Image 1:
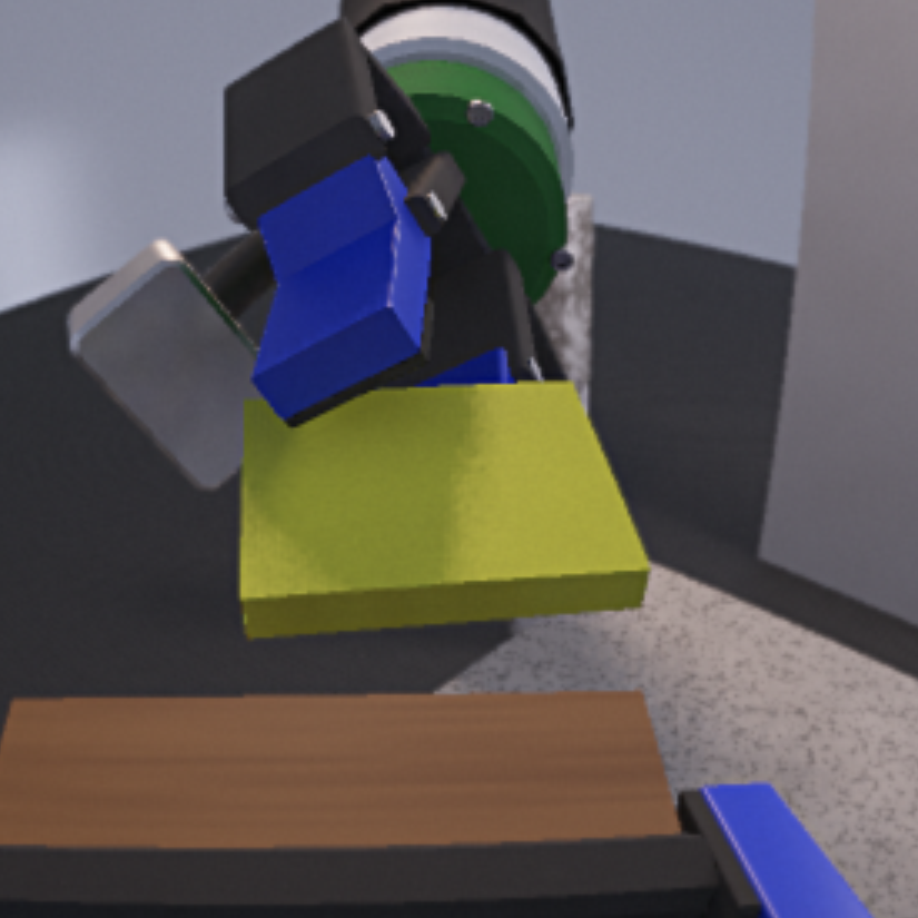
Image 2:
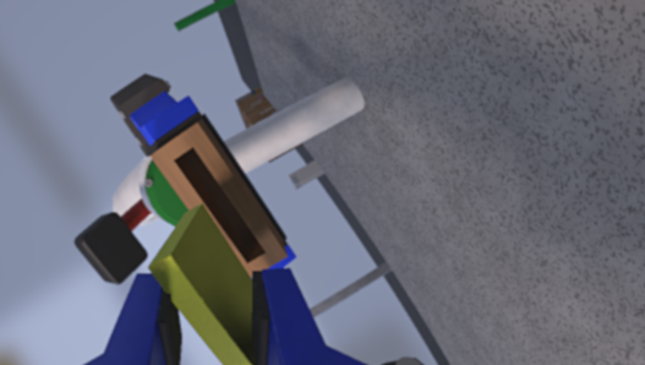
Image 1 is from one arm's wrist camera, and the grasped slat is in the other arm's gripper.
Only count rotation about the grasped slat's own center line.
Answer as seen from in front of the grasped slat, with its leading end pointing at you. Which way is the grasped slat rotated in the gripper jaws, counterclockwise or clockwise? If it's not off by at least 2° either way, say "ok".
clockwise

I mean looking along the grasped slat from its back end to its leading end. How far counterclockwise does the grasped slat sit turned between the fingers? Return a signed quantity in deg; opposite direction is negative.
30

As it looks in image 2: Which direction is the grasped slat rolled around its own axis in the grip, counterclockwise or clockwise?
counterclockwise

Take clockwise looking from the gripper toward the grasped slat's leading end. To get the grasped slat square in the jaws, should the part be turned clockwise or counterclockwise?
clockwise

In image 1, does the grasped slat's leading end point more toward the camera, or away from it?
toward
